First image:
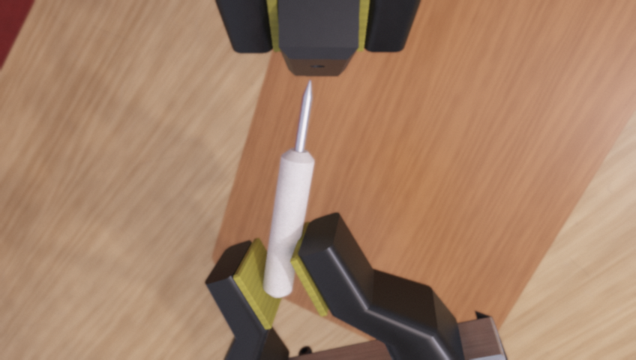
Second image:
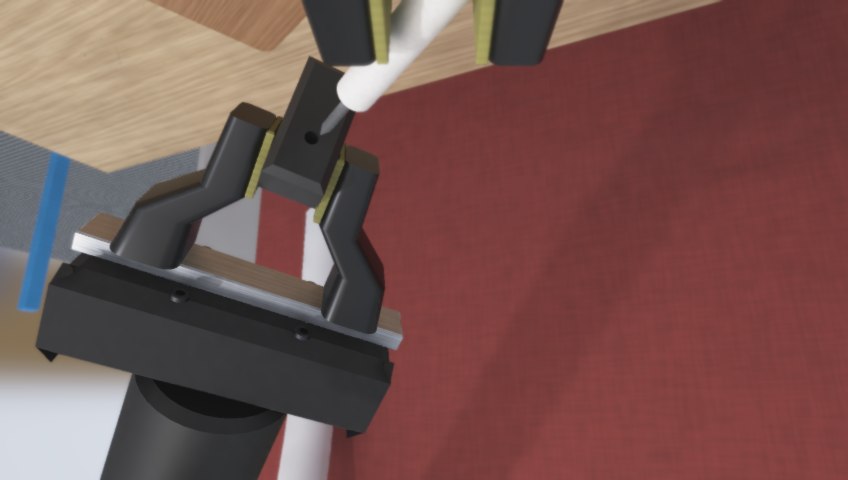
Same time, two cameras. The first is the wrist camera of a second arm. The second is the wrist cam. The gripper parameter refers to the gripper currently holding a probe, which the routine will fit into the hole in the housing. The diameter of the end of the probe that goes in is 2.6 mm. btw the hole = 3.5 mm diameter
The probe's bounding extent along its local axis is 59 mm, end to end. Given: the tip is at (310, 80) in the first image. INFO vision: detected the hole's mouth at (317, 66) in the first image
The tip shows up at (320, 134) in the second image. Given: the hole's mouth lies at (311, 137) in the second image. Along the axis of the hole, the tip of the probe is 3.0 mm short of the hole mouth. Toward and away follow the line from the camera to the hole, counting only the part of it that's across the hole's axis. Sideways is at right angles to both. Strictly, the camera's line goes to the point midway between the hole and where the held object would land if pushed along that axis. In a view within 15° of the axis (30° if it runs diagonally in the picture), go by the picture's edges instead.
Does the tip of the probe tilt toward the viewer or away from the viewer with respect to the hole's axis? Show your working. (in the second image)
Tip at (320, 134)
30 mm back along its center line: (379, 65)
If it were straight, that would be at (348, 78)
The difference has a component of 29.0 px away from the viewer
At about 4.6 px/mm, that's 29.0 / 4.6 = 6.3 mm
Its tail end leans asin(6.3 / 30) = 12° that way, so its tip points toward the viewer
=> Toward
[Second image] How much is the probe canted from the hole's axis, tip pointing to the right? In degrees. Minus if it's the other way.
-8
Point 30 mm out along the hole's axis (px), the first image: (316, 195)
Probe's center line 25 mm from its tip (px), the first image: (294, 180)
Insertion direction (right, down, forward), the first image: [0.01, -0.99, -0.14]
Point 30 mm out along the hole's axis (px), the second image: (335, 83)
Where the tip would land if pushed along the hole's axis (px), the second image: (318, 138)
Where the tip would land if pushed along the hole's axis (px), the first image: (310, 66)
